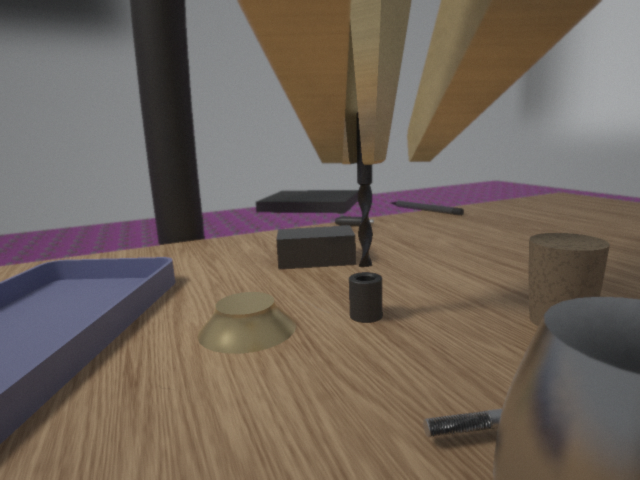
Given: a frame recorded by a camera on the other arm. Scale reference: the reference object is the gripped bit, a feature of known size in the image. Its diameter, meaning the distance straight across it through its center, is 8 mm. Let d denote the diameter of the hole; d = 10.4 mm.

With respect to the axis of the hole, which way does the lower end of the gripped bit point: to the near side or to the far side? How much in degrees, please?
0°
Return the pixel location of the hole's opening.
(365, 277)
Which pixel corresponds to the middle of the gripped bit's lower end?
(365, 266)
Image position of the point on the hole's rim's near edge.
(365, 280)
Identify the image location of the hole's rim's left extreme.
(355, 277)
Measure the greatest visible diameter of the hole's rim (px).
19
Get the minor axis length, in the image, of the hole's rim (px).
6
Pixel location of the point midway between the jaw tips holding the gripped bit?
(362, 163)
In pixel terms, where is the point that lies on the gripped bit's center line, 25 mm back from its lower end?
(365, 221)
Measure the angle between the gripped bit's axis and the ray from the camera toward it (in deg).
72
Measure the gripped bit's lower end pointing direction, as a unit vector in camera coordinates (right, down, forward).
[0.03, 0.97, 0.25]
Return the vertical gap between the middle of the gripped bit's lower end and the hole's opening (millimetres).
6.4
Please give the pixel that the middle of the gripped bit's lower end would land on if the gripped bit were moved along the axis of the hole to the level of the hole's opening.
(365, 277)
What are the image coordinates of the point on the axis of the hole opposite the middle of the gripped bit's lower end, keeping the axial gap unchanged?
(365, 266)
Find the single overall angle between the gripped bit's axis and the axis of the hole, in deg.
1
